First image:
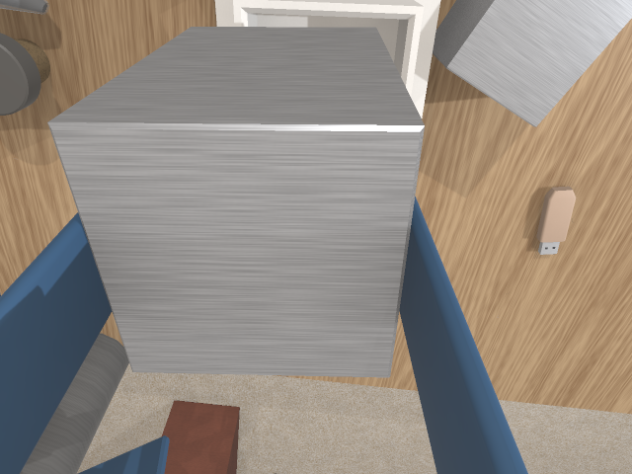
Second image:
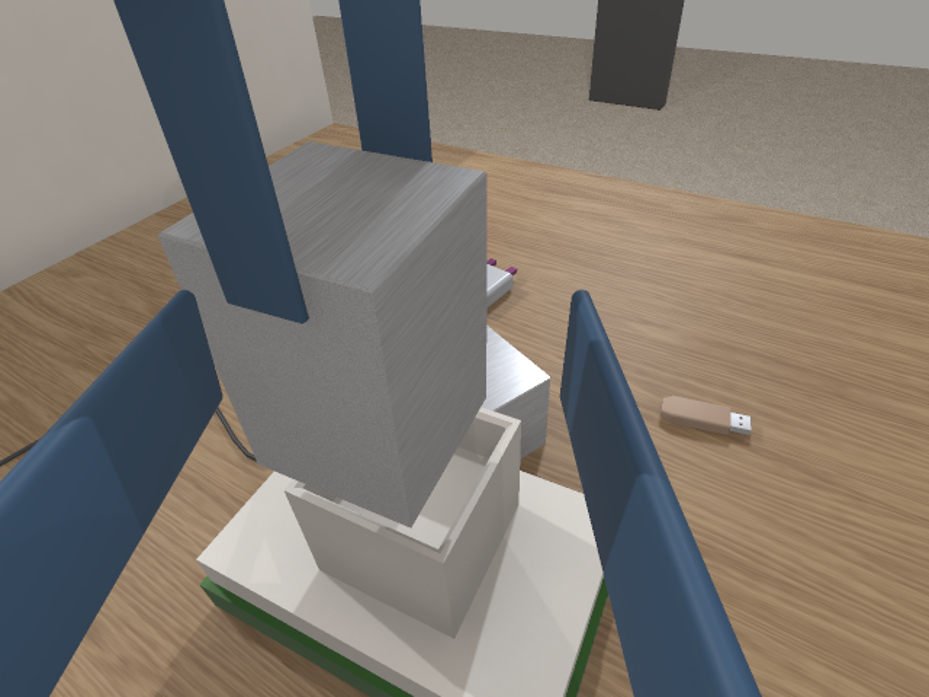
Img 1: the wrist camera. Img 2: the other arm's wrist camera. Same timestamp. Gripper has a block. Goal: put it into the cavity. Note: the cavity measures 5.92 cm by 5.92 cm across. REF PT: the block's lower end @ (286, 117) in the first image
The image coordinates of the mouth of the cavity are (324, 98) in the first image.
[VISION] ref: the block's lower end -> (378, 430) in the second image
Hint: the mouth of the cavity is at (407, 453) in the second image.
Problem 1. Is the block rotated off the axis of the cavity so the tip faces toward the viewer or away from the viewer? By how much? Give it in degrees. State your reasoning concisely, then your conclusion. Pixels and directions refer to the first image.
If it were straight, the block would be seen about 18° from end-on
It's seen about 20° from end-on
Its back end leans 20 - 18 = 2° away from the viewer, so its tip points toward the viewer
Answer: toward, 2 degrees
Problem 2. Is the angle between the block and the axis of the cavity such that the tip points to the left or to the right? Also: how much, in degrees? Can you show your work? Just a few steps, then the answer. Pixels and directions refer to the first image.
Tip at (286, 117)
50 mm back along its center line: (271, 182)
If it were straight, that would be at (270, 178)
The difference has a component of 1.6 px to the right
At about 3.95 px/mm, that's 1.6 / 3.95 = 0.4 mm
Its back end leans asin(0.4 / 50) = 0° that way
Answer: 0 degrees
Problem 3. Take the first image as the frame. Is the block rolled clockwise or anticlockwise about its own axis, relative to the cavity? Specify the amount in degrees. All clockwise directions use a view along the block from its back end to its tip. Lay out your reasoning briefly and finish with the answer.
Across its tip, its midline runs from (206, 116) to (367, 117)
Matched to the cavity, that would run from (206, 113) to (367, 120)
So it's rolled about 2° anticlockwise
Answer: anticlockwise, 2 degrees
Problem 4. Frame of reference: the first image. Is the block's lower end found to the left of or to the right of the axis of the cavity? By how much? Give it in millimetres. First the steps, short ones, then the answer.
Tip at (286, 117), cavity at (324, 98)
Gap along the axis ≈ 27.3 mm
Pushed straight in, it lands at (292, 95)
Its miss has a component of 31.7 px to the left
Scale that way ≈ 2.52 px/mm
Offset = 31.7 / 2.52 = 12.6 mm
Answer: left, 12.6 mm
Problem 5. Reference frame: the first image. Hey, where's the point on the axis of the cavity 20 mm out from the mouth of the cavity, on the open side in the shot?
(323, 114)
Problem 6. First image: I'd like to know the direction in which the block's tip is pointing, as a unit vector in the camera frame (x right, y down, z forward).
[0.03, -0.56, 0.83]
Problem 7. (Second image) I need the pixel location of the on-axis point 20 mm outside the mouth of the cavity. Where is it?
(401, 420)
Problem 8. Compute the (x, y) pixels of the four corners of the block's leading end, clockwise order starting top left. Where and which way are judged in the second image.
(354, 358), (483, 399), (410, 526), (261, 464)
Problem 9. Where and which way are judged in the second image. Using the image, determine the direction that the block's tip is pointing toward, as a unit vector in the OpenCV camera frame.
[0.03, 0.75, 0.66]
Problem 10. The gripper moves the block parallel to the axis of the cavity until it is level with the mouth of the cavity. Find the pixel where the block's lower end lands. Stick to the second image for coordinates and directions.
(388, 477)
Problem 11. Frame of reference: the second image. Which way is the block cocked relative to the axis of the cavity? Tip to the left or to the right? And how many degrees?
left, 1 degree
